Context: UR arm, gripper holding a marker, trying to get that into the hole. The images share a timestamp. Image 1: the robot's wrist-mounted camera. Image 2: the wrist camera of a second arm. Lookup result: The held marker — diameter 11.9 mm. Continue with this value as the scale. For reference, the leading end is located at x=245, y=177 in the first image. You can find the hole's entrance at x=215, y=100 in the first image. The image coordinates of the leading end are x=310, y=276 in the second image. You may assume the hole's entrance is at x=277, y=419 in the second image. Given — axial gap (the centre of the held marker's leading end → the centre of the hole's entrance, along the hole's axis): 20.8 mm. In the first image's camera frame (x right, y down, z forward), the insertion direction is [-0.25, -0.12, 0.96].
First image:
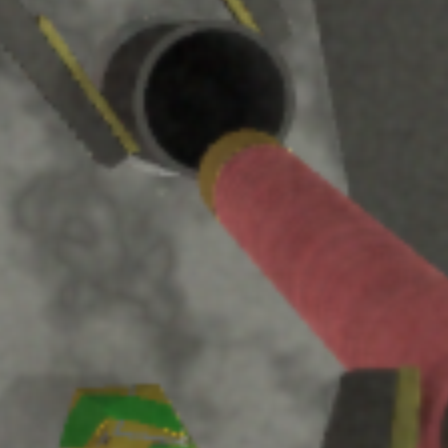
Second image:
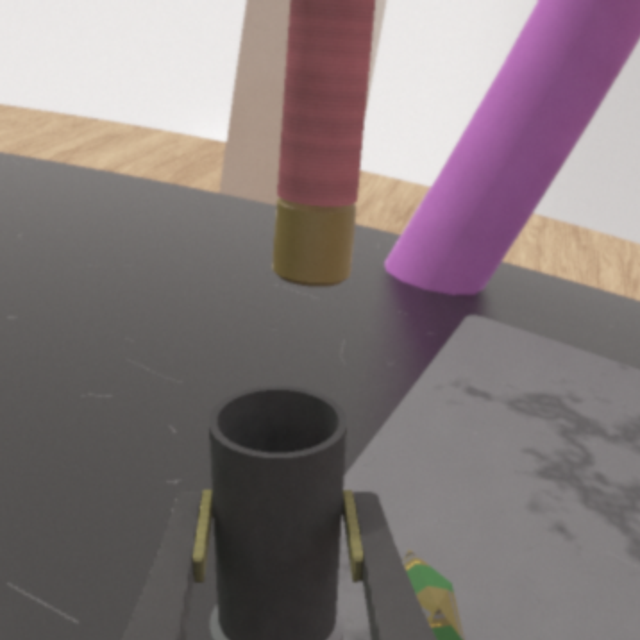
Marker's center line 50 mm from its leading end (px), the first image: x=332, y=262
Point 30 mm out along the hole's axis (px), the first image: x=255, y=106
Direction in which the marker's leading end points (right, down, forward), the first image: [-0.25, -0.23, 0.94]
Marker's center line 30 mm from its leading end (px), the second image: x=326, y=79
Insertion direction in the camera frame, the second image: [0.00, 0.82, 0.58]
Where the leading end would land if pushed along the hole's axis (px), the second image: x=308, y=395
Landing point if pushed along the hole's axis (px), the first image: x=217, y=168
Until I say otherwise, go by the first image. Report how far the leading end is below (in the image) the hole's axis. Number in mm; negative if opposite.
8.9
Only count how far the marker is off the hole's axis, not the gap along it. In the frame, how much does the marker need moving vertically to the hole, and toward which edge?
8.9 mm, toward the top edge
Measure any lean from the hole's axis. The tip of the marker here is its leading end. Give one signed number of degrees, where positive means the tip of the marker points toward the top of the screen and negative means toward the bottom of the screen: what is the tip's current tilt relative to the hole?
6
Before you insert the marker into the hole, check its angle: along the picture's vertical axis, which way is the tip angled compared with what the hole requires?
Up
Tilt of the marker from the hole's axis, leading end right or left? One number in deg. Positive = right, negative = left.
0
